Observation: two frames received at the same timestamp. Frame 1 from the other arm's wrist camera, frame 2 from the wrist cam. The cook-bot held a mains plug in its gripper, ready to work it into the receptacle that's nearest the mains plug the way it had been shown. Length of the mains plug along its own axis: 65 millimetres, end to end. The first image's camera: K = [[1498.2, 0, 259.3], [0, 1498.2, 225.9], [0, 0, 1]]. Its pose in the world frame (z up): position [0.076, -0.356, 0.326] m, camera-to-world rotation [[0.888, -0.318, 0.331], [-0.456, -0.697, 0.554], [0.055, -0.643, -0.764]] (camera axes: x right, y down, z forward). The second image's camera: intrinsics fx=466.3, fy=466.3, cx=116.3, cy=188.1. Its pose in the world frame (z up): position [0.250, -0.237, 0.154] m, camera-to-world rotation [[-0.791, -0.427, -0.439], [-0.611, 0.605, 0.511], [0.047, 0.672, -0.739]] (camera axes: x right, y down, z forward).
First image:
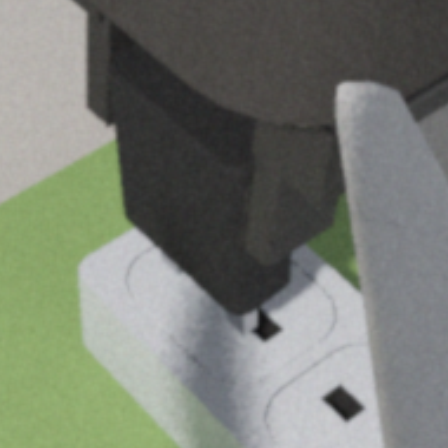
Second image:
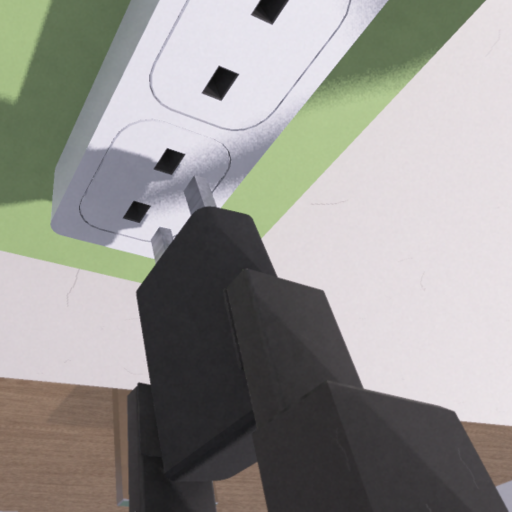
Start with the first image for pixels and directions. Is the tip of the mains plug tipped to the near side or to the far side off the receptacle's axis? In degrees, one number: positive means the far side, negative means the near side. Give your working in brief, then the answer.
If it were straight, the mains plug would be seen about 38° from end-on
It's seen about 35° from end-on
Its back end leans 38 - 35 = 3° to the near side, so its tip points to the far side
So: 3
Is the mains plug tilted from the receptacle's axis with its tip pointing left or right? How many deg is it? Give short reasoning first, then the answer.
Tip at (208, 293)
50 mm back along its center line: (202, 148)
If it were straight, that would be at (215, 141)
The difference has a component of 12.5 px left
At about 5.01 px/mm, that's 12.5 / 5.01 = 2.5 mm
Its back end leans asin(2.5 / 50) = 3° that way, so its tip points right
So: 3° right
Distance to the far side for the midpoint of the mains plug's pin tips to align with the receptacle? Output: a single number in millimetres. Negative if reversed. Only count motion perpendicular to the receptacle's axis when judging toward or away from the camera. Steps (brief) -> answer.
The first image: tip at (208, 293), receptacle at (230, 295)
The second image: tip at (176, 209), receptacle at (152, 188)
Let g be the gap along the axis, d the offset away from the first image's camera, and s the offset to the right in the first image
s ≈ -5.2 mm
In the first image it looks 0.1 mm out along the axis: 0.61 g + 0.79 d + 0.01 s = 0.1
In the second image it looks 6.1 mm across the axis (right is positive): -0.97 d - 0.25 s = 6.1
Solving: g = 6.7 mm, d = -4.9 mm
So: 4.9
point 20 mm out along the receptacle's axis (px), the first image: (234, 240)
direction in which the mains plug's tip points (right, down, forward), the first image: [0.00, 0.61, 0.79]
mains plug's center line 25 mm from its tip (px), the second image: (195, 279)
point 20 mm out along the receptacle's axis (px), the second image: (159, 237)
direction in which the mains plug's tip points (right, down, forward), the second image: [-0.11, -0.69, 0.72]
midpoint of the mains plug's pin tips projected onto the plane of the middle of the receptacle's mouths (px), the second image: (173, 194)
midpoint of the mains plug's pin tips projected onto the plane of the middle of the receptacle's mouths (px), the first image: (207, 311)
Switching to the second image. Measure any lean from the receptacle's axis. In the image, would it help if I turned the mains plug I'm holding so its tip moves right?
Yes
